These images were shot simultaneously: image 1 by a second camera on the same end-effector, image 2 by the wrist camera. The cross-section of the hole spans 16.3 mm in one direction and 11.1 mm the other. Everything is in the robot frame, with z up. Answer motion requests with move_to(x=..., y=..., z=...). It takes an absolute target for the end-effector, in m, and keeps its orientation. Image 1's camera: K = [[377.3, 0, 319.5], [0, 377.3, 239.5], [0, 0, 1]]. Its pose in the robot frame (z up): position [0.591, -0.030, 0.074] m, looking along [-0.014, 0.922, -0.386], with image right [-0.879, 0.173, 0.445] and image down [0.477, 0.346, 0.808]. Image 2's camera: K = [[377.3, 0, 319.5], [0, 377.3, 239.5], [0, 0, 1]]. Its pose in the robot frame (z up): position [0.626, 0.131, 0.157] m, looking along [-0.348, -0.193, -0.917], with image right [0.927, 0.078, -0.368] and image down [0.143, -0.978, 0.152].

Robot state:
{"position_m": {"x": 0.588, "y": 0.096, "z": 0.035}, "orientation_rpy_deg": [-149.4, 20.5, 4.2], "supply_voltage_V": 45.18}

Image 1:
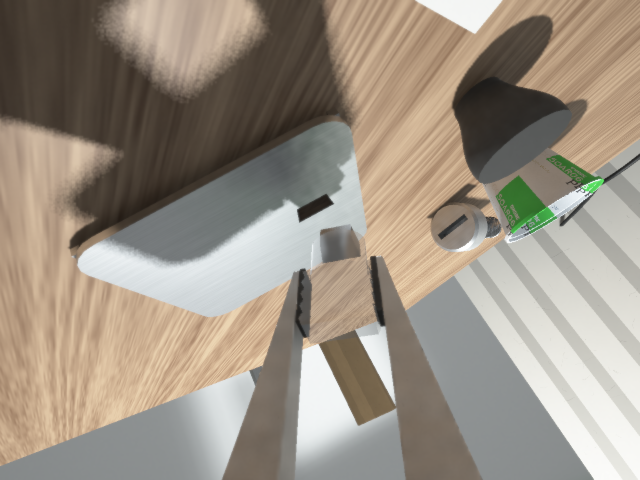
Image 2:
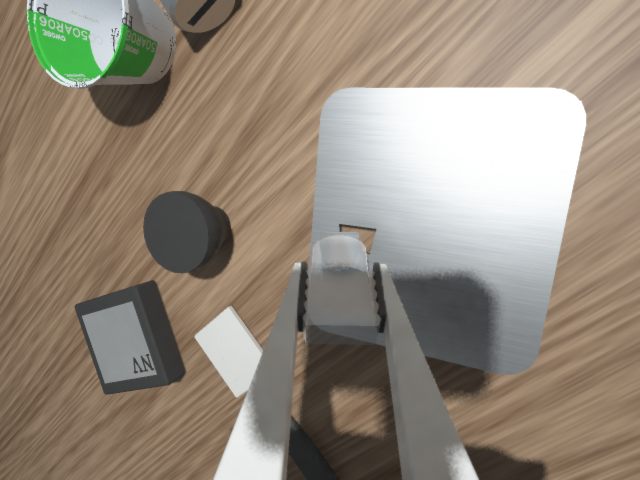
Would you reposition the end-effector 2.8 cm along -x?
move_to(x=0.560, y=0.096, z=0.035)
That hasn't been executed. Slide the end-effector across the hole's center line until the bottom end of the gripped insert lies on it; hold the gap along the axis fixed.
move_to(x=0.591, y=0.095, z=0.035)
